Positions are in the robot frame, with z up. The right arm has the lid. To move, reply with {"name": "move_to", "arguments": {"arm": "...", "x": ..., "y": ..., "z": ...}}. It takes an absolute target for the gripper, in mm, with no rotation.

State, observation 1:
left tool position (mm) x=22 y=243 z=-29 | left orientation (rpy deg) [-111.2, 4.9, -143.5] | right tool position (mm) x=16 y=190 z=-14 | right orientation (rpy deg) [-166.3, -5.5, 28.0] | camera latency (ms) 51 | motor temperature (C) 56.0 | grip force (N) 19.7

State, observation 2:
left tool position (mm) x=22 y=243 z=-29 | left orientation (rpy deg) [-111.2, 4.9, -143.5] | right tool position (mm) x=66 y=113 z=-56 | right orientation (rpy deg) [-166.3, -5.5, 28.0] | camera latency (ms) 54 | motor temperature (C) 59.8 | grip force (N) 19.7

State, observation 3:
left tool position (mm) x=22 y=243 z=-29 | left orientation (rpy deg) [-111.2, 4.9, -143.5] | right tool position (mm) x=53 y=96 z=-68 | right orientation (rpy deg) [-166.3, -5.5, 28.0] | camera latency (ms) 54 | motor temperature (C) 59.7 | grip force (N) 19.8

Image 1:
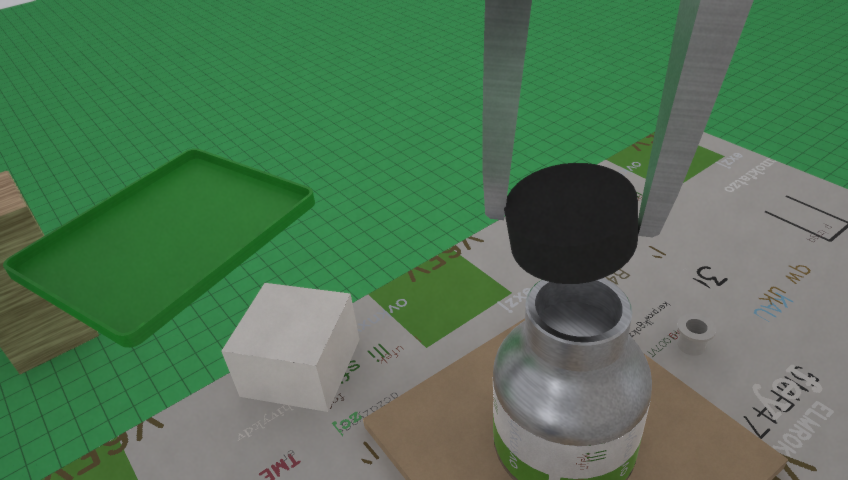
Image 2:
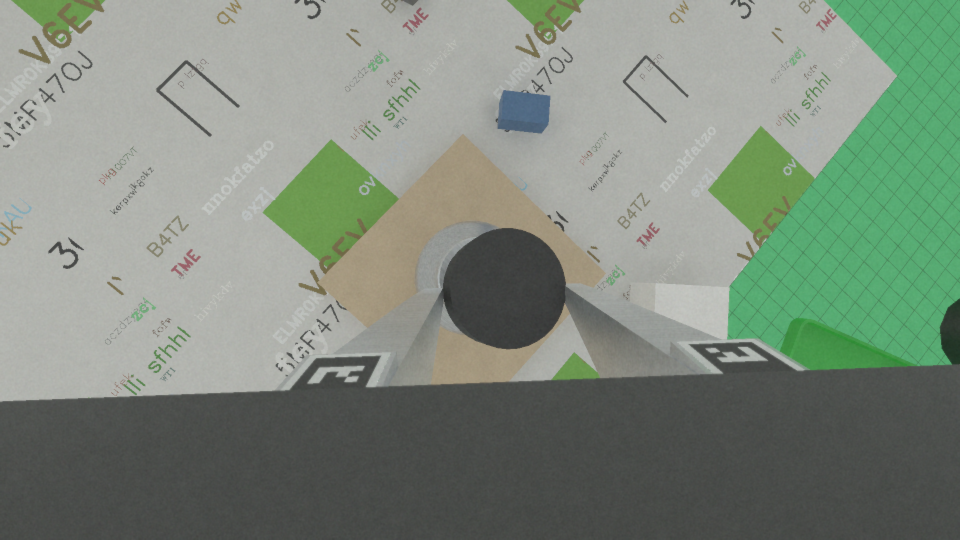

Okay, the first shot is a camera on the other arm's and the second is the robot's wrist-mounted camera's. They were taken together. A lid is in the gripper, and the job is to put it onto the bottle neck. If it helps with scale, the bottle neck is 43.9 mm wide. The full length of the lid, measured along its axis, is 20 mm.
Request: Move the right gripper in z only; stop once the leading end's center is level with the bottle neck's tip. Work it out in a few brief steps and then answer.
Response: Now at x=53 y=96 z=-68
Move by x=0 y=0 z=-31
x: 53 + 0 = 53
y: 96 + 0 = 96
z: -68 - 31 = -99
Answer: {"name": "move_to", "arguments": {"arm": "right", "x": 53, "y": 96, "z": -99}}
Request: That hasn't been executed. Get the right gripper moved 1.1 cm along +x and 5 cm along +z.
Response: {"name": "move_to", "arguments": {"arm": "right", "x": 64, "y": 96, "z": -18}}
